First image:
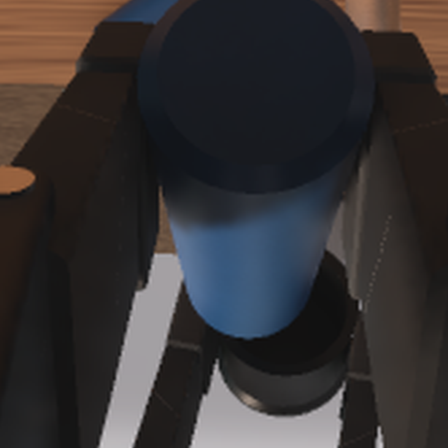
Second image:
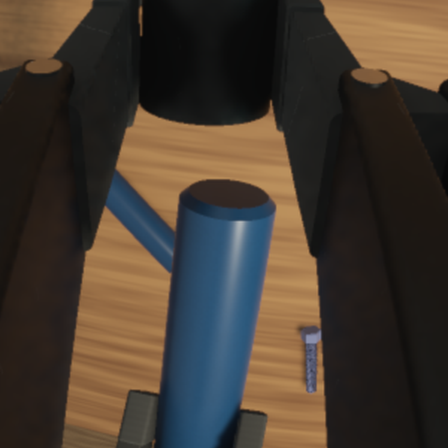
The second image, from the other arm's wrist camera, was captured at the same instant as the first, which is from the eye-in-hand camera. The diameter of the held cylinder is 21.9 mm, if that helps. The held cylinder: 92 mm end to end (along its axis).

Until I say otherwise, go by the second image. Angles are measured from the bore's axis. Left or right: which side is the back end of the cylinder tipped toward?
Left

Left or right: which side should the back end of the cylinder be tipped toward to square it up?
Right

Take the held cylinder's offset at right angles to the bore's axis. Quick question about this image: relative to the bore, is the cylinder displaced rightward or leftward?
It's displaced rightward.

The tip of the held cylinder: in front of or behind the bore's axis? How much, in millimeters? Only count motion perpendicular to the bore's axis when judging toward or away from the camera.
1.8 mm in front

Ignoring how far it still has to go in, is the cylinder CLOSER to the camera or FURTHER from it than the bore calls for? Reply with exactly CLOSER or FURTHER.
CLOSER

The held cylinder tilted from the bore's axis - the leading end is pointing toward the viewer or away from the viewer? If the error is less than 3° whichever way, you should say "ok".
away

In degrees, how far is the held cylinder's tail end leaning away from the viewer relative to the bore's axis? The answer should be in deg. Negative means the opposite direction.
-6
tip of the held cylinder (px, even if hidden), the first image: x=248, y=277
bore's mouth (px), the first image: x=286, y=305
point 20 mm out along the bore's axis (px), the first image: x=287, y=273
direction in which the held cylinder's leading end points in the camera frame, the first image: [0.00, 0.33, 0.95]
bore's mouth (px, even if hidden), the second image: x=204, y=103
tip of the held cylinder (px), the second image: x=228, y=192
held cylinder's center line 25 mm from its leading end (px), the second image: x=216, y=288
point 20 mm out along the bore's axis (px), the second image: x=199, y=187
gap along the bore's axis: 20.0 mm
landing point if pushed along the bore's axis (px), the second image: x=235, y=107
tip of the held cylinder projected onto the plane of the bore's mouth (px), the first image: x=251, y=309
